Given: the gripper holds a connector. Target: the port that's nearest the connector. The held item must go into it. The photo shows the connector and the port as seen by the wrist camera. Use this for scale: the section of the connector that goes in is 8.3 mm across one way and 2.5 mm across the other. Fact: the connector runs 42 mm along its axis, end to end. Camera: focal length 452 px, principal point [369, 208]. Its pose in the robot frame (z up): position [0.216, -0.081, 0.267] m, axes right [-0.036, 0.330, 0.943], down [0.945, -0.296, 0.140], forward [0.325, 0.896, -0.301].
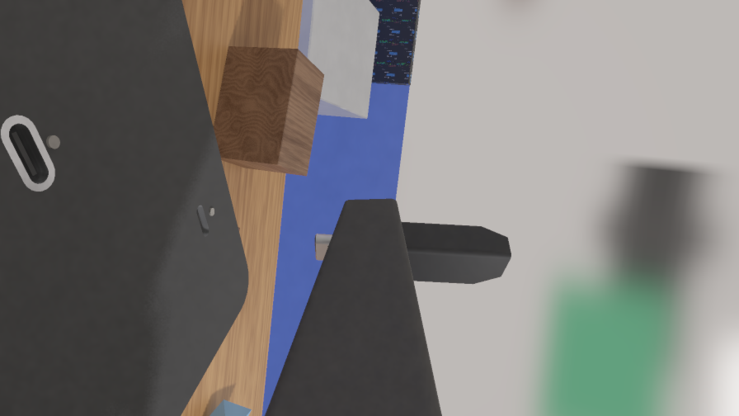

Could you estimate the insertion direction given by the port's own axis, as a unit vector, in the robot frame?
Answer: [0.04, -0.15, -0.99]
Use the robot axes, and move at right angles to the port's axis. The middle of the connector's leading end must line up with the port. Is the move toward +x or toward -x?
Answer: -x
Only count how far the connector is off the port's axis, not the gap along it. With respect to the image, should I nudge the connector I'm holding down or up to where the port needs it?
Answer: up
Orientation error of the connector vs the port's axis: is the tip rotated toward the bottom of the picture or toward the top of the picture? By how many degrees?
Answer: Down, 0.9°
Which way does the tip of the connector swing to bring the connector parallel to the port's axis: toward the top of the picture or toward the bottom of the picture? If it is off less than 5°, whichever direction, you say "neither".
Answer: neither
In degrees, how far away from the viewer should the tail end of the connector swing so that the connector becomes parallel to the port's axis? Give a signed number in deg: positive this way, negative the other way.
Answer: -11.3
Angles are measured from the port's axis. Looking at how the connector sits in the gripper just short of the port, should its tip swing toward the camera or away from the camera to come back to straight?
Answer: Its tip should swing 11.3° away from the camera.
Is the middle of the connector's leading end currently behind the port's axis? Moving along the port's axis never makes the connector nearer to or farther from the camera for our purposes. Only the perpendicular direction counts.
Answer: No
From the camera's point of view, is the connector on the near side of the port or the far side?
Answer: The near side.
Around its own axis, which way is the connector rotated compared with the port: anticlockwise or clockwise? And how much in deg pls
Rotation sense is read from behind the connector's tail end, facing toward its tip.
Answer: Anticlockwise, 17.1°
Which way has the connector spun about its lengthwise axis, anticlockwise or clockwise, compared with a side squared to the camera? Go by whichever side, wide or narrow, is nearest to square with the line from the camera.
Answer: Clockwise
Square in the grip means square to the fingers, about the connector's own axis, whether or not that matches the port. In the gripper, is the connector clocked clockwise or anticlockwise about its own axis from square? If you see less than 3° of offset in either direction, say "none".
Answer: none
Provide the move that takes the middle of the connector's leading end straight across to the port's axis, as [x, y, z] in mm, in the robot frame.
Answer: [-1.9, 6.1, -1.0]
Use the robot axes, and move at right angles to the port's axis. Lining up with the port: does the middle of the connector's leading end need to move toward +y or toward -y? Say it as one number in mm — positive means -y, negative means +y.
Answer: -6
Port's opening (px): [202, 221]
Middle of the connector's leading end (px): [315, 247]
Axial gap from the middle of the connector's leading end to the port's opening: 30 mm
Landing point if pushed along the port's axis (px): [190, 237]
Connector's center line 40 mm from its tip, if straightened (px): [502, 260]
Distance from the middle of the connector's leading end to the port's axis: 6 mm
